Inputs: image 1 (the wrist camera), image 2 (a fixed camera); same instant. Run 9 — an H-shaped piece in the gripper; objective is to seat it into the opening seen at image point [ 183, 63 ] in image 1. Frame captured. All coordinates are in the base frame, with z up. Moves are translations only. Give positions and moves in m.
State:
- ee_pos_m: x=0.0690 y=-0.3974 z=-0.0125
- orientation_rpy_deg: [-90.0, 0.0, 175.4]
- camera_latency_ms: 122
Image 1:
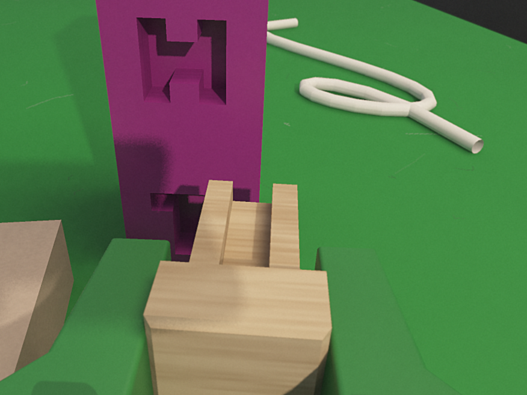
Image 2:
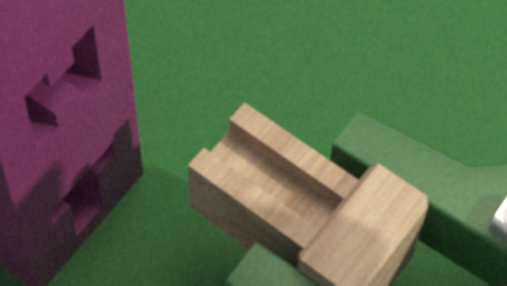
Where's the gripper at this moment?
x=0.0690 y=-0.3974 z=-0.0125
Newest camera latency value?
122 ms
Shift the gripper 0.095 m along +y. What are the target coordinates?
x=0.0690 y=-0.3024 z=-0.0125
